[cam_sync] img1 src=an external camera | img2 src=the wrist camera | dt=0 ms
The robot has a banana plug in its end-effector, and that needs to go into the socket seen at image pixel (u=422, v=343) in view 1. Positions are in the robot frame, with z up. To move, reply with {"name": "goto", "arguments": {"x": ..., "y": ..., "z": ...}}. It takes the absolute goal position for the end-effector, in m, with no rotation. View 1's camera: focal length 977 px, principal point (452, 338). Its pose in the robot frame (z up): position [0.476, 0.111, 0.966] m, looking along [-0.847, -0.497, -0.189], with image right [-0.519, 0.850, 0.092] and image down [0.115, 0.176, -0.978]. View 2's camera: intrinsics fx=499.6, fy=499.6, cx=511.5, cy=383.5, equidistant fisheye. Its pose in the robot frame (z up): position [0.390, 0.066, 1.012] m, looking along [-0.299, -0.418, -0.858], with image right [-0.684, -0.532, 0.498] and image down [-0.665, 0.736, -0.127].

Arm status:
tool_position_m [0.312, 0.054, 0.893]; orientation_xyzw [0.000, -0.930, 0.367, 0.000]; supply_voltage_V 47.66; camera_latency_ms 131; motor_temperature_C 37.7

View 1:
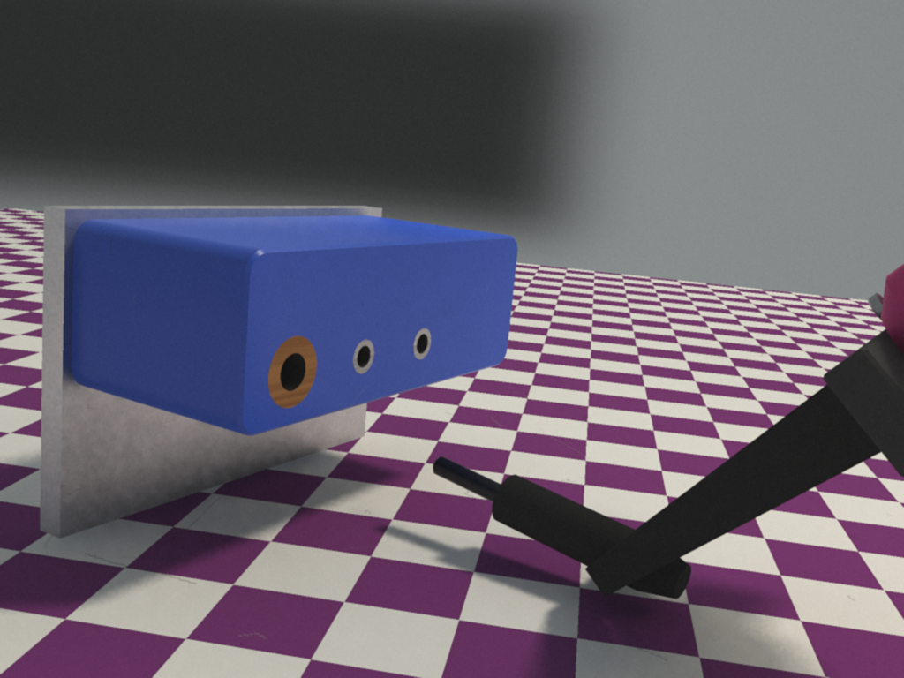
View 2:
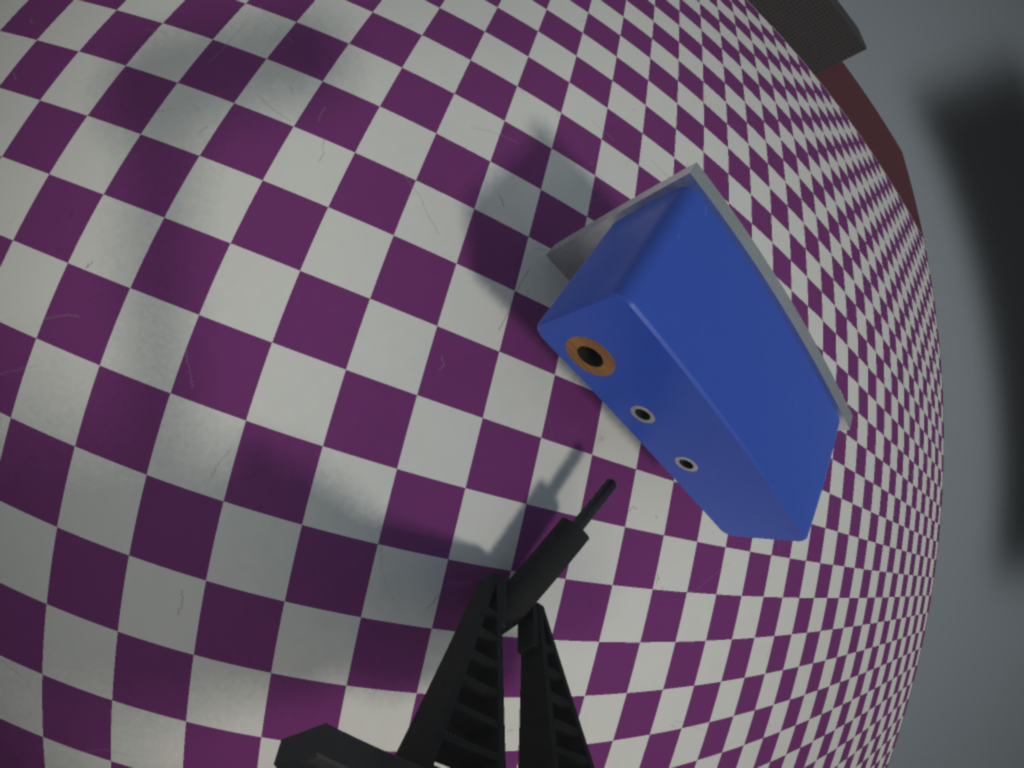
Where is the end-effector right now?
[0.312, 0.054, 0.893]
